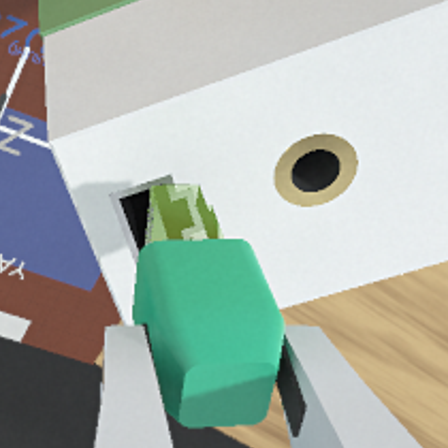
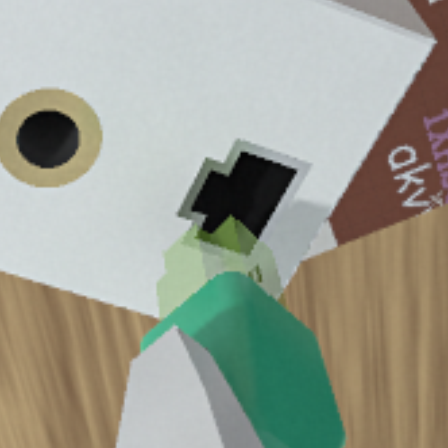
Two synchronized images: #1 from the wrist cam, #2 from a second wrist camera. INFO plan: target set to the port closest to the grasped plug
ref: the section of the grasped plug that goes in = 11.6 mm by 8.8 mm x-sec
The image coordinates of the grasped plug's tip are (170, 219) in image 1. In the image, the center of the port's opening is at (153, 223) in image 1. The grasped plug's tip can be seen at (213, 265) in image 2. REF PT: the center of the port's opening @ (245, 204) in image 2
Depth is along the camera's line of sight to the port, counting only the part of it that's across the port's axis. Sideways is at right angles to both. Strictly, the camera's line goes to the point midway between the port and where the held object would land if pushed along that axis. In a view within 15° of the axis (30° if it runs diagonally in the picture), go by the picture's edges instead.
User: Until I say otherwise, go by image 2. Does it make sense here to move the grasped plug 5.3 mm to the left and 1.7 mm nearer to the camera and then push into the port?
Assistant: Not yet. That move goes the wrong way. Swing the grasped plug's back end 2° further from the camera, pivoting on its tip. Turn it 22° anticlockwise, as seen from its back end. Move the grasped plug 5.3 mm to the right and 1.7 mm nearer to the camera. Then push it straight in.
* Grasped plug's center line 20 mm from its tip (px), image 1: (198, 306)
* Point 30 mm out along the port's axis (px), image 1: (180, 353)
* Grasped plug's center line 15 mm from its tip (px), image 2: (228, 343)
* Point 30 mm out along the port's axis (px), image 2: (295, 365)
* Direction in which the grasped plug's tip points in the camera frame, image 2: [0.04, -0.62, 0.78]
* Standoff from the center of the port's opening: 7.5 mm
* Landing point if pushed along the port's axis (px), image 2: (204, 230)
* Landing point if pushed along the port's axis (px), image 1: (163, 192)
